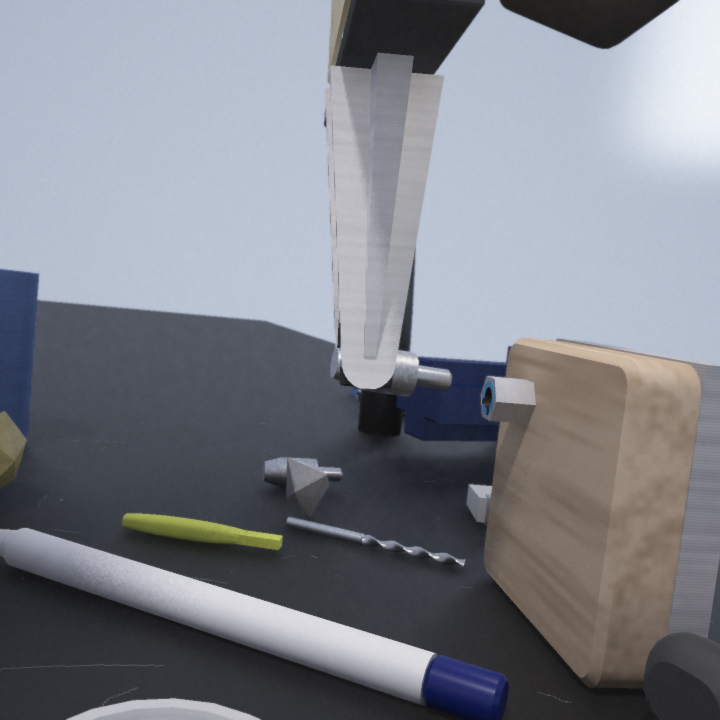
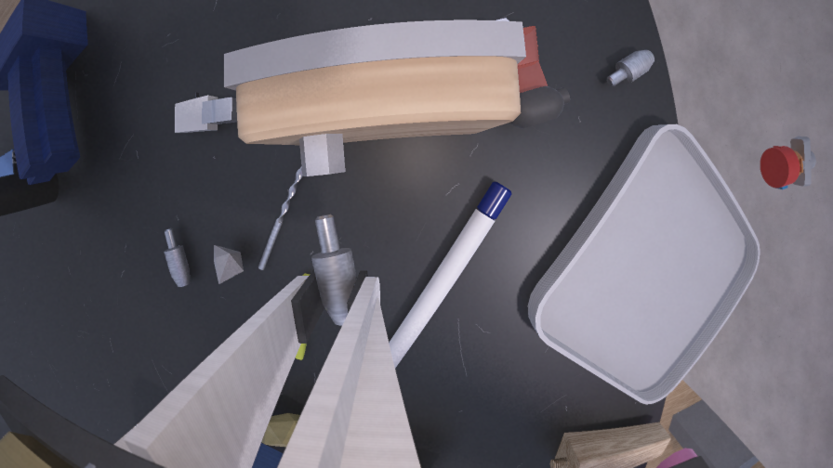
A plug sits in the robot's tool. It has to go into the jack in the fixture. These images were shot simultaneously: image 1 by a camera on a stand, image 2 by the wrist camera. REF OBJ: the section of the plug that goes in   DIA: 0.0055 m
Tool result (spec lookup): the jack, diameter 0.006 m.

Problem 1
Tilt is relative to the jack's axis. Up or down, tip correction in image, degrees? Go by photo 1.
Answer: Up 3.2°
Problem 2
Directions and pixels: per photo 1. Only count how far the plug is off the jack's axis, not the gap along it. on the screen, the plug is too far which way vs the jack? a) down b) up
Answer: b
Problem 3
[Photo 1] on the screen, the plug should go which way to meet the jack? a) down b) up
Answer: a
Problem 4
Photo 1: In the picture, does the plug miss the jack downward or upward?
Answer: It misses upward in the picture.
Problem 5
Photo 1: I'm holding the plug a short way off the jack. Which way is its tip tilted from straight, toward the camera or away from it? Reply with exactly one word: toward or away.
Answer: away
